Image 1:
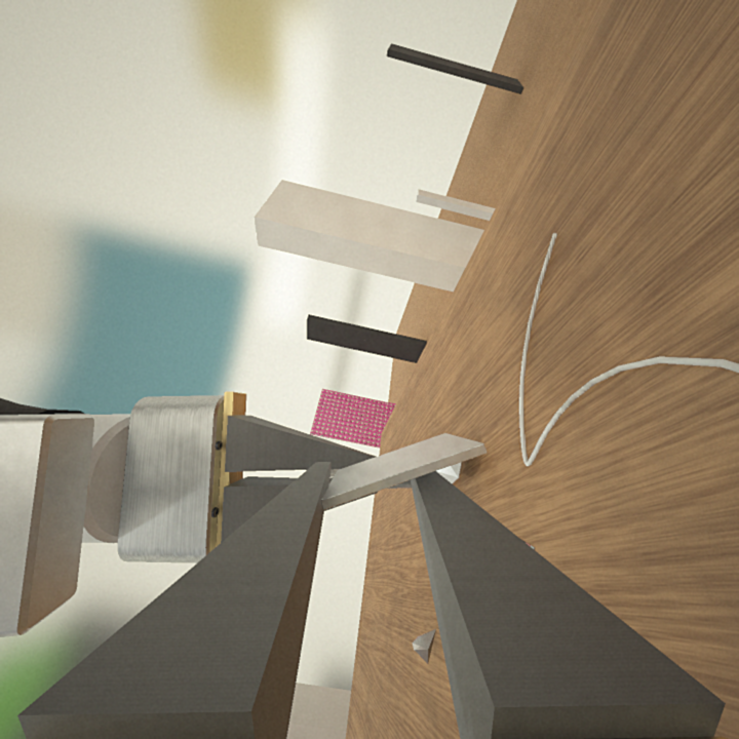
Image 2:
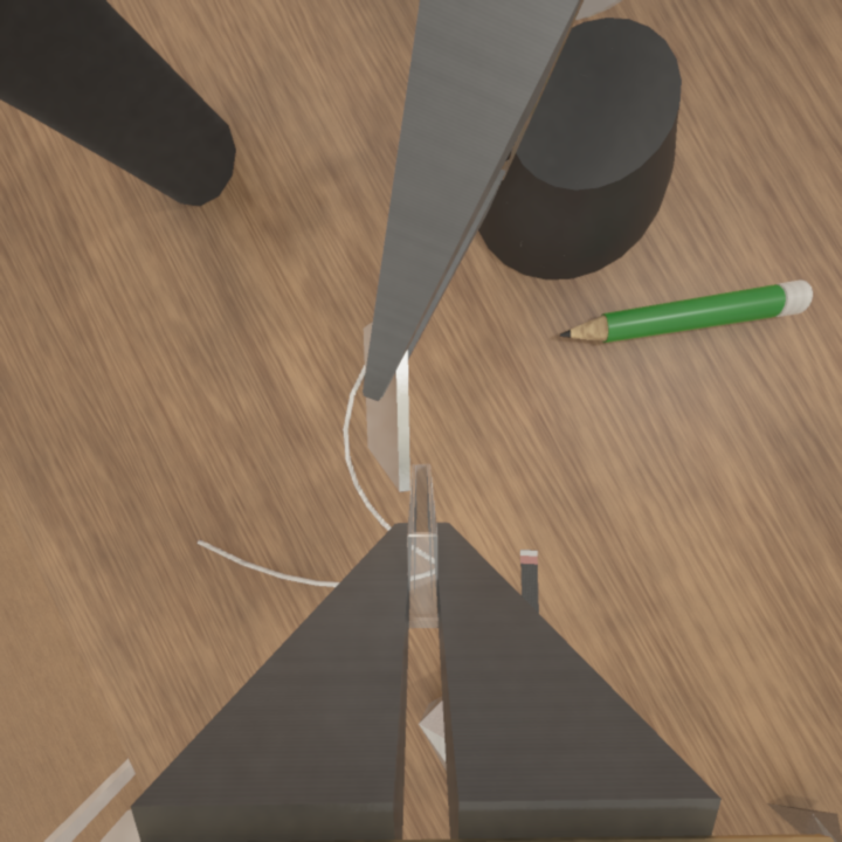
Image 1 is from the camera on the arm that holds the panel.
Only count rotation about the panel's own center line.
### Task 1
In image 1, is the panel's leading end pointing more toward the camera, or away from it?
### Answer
away
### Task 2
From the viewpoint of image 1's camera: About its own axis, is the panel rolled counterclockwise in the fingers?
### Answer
yes
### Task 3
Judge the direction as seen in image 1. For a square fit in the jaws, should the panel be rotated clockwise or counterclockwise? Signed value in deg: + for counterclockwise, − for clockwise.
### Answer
-18
